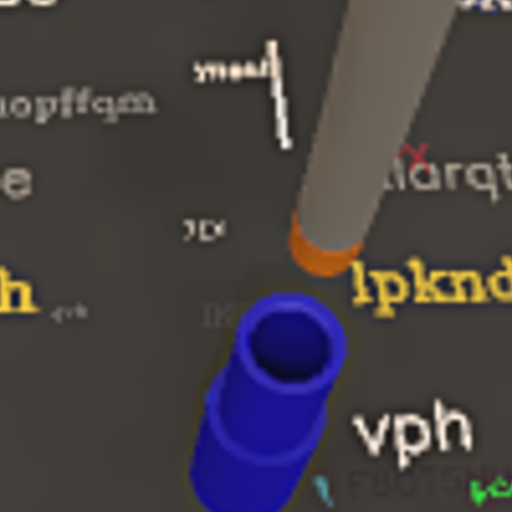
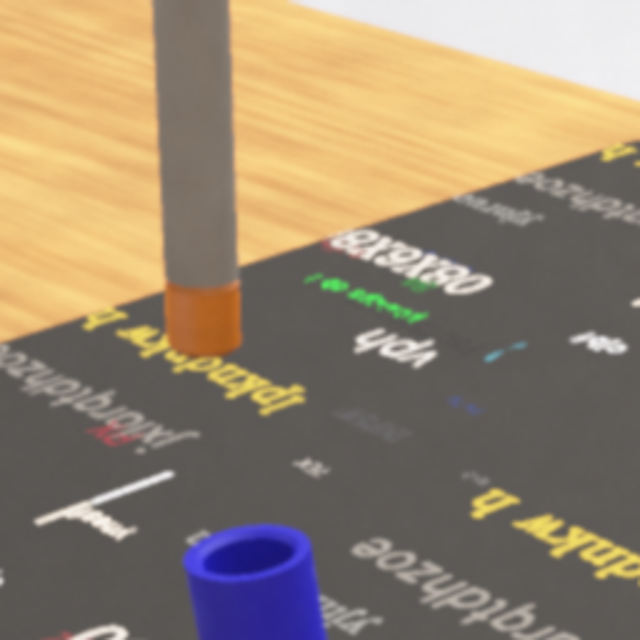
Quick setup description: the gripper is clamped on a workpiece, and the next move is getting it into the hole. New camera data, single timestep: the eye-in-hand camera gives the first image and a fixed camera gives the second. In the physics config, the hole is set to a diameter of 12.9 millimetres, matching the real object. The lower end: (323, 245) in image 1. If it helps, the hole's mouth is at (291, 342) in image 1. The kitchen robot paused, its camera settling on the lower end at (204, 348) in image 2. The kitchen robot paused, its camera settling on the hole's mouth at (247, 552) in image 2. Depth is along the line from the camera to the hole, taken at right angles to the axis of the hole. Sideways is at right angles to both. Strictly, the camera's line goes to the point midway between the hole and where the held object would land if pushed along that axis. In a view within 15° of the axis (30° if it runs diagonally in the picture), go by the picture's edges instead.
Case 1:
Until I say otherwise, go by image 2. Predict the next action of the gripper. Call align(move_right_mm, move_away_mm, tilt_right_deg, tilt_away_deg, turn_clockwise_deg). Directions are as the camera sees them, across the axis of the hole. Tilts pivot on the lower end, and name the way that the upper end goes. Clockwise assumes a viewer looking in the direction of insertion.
align(0.7, 0.5, -8, 0, 0)
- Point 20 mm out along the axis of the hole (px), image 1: (311, 287)
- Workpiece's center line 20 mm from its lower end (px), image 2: (198, 206)
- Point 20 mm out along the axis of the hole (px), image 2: (223, 423)
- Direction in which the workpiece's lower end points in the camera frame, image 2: [-0.09, 0.88, 0.47]
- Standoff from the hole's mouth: 31.4 mm
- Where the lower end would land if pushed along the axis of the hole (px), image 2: (242, 555)
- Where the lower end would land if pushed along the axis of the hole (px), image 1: (290, 337)
